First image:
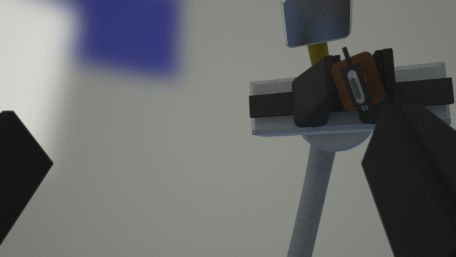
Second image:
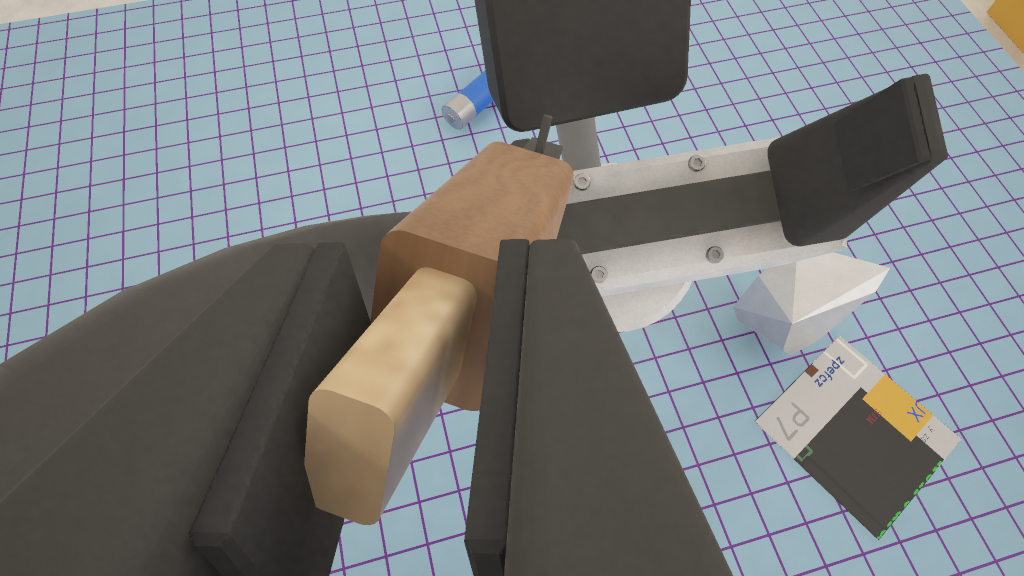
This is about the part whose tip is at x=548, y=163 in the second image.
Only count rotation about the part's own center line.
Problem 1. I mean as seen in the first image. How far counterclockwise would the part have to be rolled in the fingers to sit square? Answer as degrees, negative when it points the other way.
-16

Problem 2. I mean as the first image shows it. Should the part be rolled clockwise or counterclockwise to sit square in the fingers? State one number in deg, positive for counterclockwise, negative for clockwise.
-16

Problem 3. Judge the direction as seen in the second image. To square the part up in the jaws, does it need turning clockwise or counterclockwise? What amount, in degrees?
Counterclockwise, 16°
